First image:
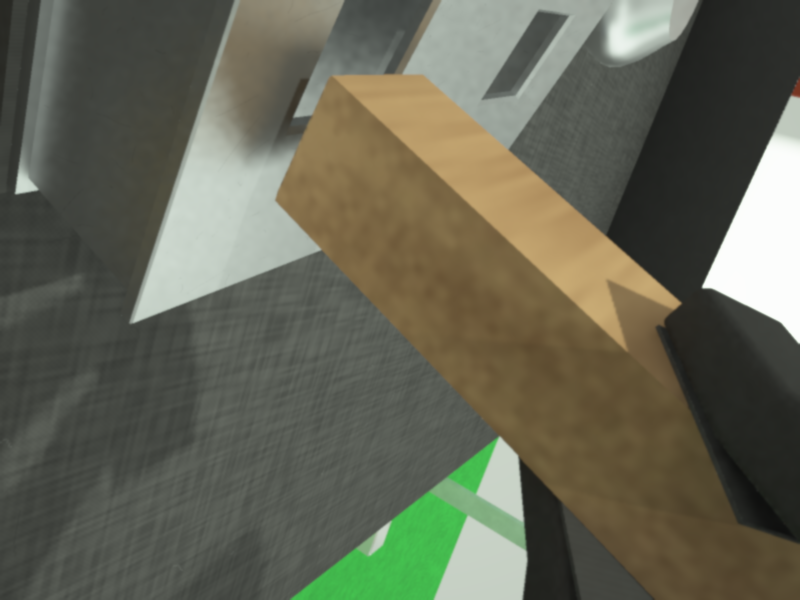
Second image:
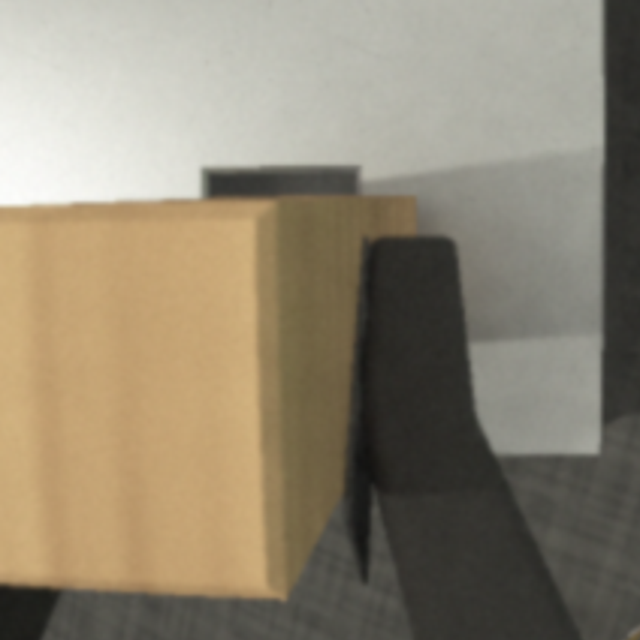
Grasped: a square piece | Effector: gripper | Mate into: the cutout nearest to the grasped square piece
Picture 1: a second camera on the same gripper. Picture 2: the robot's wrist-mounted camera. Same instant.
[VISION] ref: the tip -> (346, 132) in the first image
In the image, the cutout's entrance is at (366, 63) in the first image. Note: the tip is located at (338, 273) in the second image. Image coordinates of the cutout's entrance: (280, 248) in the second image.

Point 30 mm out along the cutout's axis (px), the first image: (495, 176)
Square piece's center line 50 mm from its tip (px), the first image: (558, 336)
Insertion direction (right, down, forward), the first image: [-0.70, -0.68, 0.21]
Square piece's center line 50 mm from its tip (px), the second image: (277, 304)
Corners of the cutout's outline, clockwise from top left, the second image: (206, 172), (356, 171), (355, 324), (206, 323)
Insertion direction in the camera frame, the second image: [0.01, -0.05, 1.00]
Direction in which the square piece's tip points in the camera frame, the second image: [0.01, -0.09, 1.00]
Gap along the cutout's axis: 4.6 mm
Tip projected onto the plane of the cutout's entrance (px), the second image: (342, 272)
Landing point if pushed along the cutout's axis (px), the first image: (328, 116)

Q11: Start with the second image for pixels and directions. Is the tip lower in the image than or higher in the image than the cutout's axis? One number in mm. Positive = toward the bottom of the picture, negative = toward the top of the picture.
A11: 4.0

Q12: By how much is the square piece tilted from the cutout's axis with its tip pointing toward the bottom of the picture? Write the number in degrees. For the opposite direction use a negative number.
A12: -2.5

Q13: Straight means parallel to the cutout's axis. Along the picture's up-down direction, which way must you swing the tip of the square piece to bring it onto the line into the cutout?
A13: Downward

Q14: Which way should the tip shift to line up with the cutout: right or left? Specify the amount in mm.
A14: Left, 10.2 mm

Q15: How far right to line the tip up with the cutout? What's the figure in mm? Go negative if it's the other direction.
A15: -10.2

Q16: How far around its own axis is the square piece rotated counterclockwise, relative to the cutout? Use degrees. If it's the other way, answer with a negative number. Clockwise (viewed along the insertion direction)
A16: 0.3

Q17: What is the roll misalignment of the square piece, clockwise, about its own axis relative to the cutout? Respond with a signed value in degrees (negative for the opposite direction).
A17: -0.3

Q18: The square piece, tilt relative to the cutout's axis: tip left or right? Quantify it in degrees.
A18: Right, 0.1 deg
